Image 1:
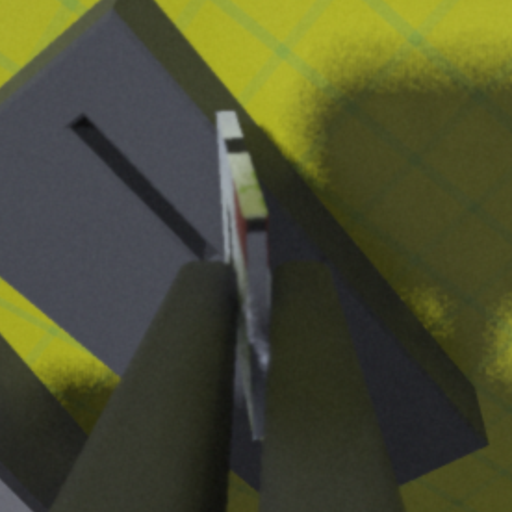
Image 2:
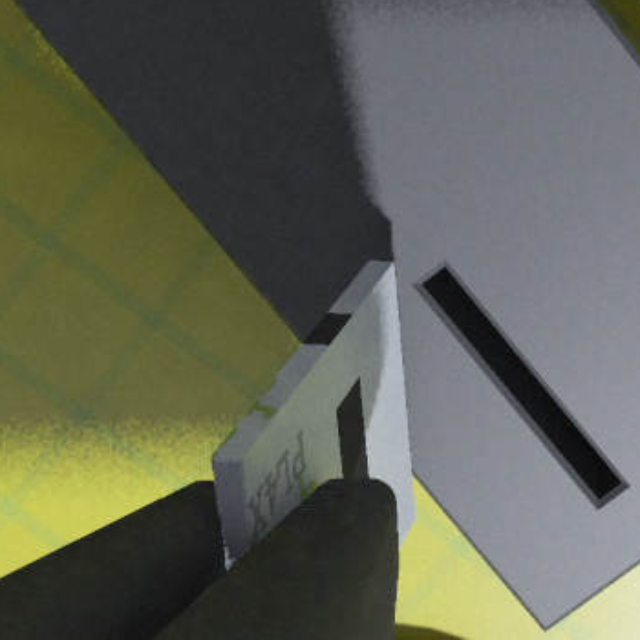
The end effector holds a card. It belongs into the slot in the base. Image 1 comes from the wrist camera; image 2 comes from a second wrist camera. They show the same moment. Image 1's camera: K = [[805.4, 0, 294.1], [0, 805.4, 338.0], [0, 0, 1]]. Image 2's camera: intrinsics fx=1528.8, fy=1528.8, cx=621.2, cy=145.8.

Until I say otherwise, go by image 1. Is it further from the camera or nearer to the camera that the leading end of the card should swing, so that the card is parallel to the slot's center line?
nearer

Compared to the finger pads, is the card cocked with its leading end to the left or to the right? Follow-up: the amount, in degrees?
left, 9 deg

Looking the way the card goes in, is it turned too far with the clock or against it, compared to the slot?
With it

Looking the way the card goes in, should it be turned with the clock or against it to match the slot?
Against it

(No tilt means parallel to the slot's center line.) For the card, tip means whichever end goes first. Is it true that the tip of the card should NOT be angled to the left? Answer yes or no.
yes
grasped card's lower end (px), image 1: (230, 206)
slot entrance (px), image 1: (147, 196)
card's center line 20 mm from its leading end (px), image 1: (246, 278)
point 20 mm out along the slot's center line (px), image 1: (121, 289)
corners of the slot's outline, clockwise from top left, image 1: (68, 129), (83, 117), (217, 255), (202, 265)
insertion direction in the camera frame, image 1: [0.00, -0.64, 0.77]
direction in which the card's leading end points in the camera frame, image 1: [-0.15, -0.51, 0.85]
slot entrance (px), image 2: (522, 386)
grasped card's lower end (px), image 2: (393, 391)
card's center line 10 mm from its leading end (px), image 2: (355, 451)
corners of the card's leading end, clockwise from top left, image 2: (370, 259), (394, 260), (416, 516), (392, 515)
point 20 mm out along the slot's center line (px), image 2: (502, 477)
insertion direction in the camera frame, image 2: [0.01, -0.18, 0.98]
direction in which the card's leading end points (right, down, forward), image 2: [0.16, -0.32, 0.94]
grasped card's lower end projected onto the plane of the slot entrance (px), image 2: (397, 384)
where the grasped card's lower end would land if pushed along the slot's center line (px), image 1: (231, 198)
